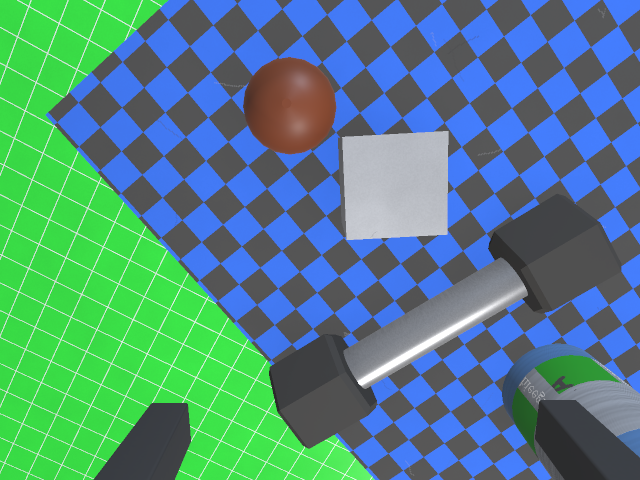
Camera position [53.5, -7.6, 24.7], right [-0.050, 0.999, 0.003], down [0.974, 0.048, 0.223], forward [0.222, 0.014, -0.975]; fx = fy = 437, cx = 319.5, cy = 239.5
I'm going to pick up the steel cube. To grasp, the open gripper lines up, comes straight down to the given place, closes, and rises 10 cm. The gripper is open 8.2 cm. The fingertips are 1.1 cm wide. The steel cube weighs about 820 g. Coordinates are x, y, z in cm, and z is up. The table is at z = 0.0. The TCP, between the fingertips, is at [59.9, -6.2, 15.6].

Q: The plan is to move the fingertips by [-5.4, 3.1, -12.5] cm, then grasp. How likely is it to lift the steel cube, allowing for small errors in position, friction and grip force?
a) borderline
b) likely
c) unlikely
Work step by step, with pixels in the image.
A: Open fingertips: [325, 166] and [493, 165]
Their height above the table: 3.1 cm
Way in: clear.
The fingers overlap it by 1.6 cm from their tips.
Width at the pads: 4.6 cm
Once gripped, the pads press on it head-on.
Weight: about 820 g
Center of mass: [388, 182], 0.8 cm horizontally from the middle of where it's gripped
The pads can hold that.
Answer: b
